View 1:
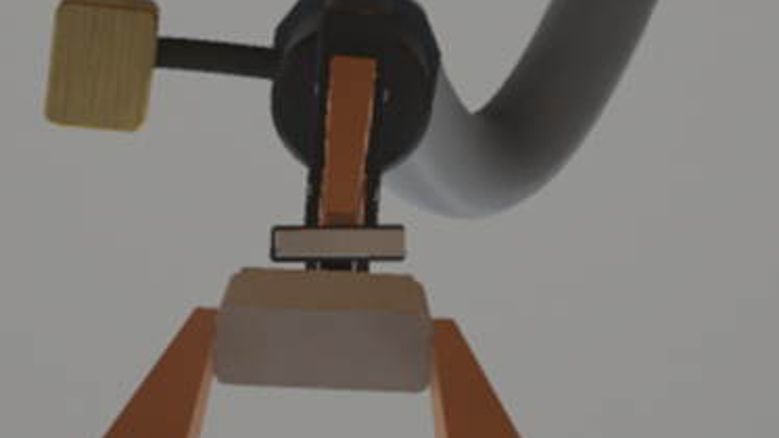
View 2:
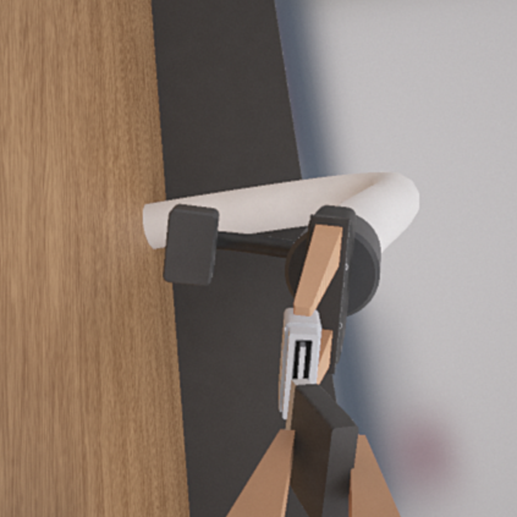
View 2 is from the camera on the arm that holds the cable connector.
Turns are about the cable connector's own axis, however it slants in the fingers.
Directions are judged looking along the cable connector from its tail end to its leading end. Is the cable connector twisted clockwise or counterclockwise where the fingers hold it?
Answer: clockwise

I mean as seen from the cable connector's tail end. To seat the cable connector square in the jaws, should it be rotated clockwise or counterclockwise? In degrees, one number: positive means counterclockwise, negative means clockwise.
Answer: 3

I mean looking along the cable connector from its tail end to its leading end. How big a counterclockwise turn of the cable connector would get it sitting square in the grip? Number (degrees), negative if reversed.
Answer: 3

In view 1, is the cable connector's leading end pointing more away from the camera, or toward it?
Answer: toward
